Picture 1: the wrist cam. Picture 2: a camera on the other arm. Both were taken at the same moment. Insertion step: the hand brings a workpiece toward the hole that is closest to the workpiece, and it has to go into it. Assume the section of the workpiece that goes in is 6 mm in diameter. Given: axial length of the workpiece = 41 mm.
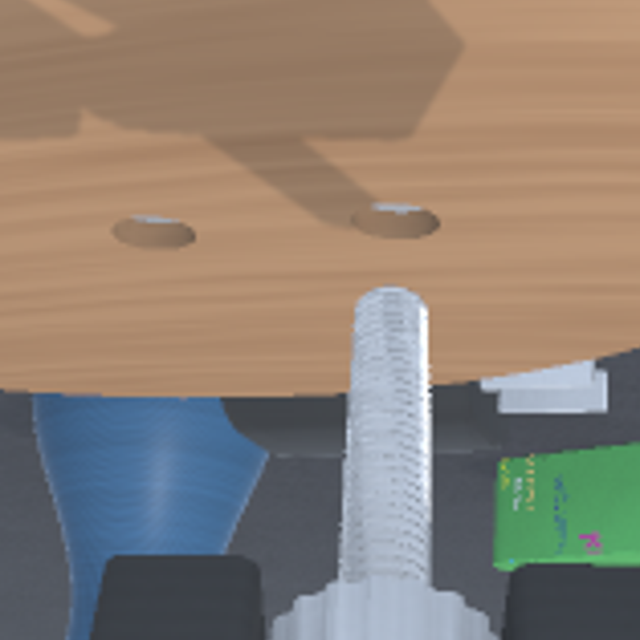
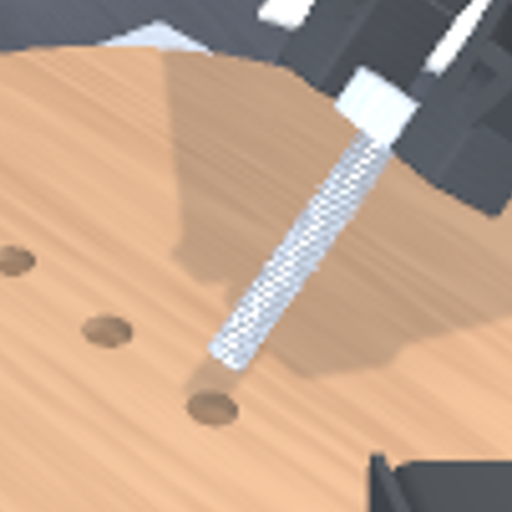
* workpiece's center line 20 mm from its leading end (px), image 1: (387, 482)
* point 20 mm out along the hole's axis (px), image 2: (231, 289)
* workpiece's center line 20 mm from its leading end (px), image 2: (311, 235)
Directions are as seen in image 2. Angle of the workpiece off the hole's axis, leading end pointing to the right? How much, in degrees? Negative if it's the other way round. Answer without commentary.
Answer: -25
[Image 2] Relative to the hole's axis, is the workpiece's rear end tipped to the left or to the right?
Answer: right
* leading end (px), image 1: (391, 313)
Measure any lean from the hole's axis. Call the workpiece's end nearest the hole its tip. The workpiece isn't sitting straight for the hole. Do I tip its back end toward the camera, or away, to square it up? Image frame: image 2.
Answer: Toward
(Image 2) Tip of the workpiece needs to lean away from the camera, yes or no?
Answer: Yes
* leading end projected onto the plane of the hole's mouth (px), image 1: (396, 218)
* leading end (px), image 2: (225, 358)
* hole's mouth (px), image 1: (395, 222)
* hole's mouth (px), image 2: (212, 408)
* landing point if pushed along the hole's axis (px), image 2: (217, 407)
